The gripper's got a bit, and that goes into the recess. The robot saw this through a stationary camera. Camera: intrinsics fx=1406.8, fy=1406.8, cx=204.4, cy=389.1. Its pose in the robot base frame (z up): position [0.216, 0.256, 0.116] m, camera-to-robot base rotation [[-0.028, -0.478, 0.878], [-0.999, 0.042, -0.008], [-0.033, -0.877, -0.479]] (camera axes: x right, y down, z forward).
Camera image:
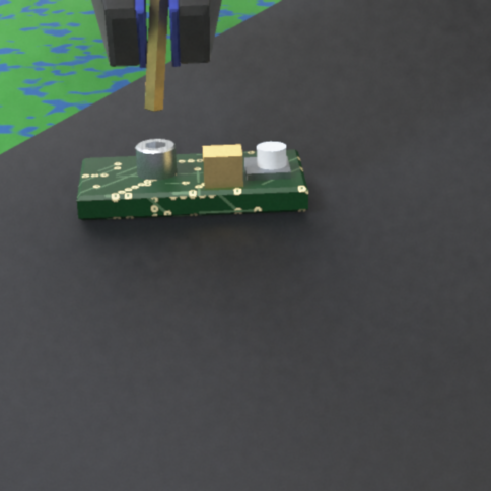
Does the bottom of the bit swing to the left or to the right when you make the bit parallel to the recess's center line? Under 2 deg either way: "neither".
Right
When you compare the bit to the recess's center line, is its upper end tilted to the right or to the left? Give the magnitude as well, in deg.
5.5 deg right
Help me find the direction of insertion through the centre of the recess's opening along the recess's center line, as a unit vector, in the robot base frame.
[0.00, 0.00, -1.00]
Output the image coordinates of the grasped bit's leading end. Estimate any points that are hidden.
(153, 107)
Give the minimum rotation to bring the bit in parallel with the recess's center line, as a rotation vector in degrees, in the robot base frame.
[-6, 6, 0]
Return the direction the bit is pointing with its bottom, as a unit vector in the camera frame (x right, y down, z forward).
[-0.07, 0.83, 0.56]
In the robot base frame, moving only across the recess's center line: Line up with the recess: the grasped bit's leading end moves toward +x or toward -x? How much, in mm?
3 mm -x
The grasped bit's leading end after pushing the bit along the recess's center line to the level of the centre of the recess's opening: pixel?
(155, 140)
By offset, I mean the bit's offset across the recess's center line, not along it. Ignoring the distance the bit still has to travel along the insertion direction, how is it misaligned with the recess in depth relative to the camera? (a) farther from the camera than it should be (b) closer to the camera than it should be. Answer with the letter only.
a
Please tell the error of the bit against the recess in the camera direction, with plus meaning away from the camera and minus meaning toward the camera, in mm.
+3 mm
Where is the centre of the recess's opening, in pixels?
(155, 145)
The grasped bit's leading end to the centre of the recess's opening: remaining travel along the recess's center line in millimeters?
8 mm
